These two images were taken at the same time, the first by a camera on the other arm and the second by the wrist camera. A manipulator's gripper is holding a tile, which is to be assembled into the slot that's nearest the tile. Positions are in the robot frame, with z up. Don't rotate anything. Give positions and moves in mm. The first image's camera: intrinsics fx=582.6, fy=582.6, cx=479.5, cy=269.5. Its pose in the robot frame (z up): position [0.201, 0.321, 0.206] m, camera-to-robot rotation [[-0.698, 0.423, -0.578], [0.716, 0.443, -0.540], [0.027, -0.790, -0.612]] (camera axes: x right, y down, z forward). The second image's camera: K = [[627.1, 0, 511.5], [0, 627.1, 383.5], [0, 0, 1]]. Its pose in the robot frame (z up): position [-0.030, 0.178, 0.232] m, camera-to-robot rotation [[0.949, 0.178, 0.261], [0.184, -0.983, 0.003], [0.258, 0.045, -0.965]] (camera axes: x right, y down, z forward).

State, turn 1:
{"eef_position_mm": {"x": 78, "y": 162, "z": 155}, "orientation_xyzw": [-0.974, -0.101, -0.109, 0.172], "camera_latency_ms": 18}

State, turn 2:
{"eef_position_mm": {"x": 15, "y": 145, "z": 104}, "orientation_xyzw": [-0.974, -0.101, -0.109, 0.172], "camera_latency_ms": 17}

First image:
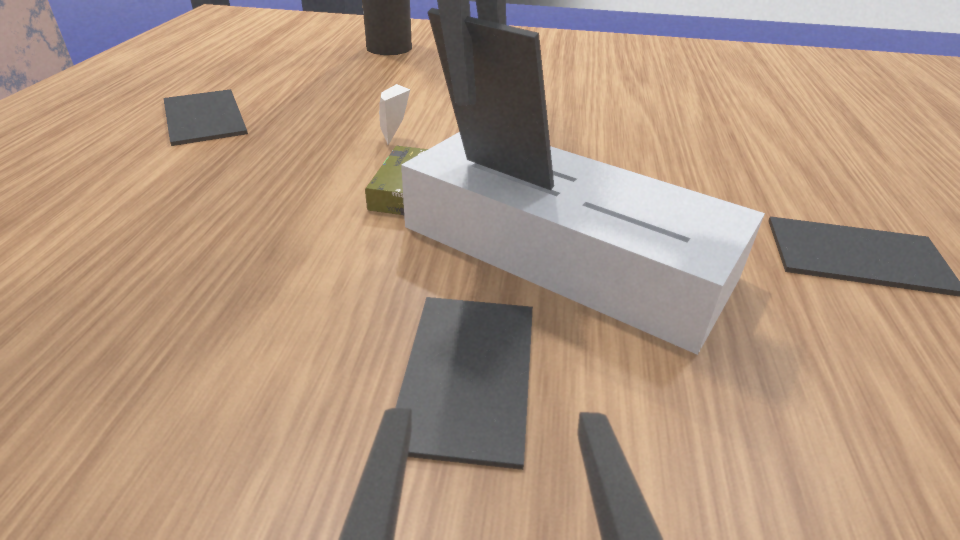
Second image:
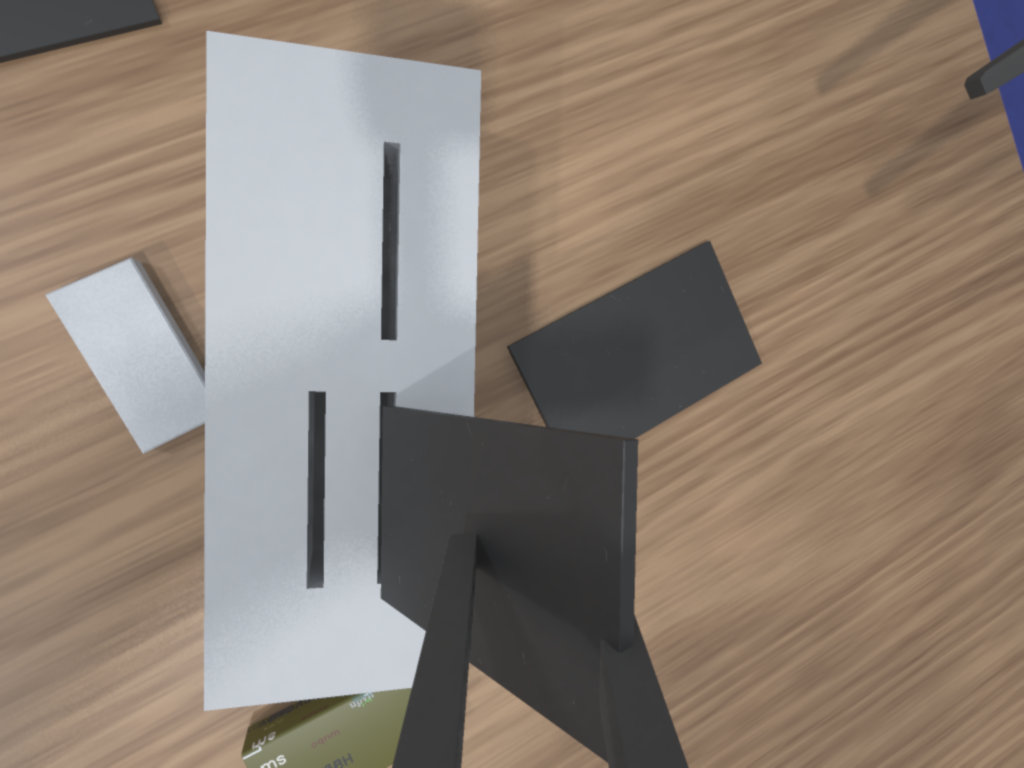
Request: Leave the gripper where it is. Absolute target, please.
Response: {"x": 15, "y": 145, "z": 104}
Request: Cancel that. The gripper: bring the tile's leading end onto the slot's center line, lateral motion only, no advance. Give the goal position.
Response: {"x": 14, "y": 148, "z": 104}
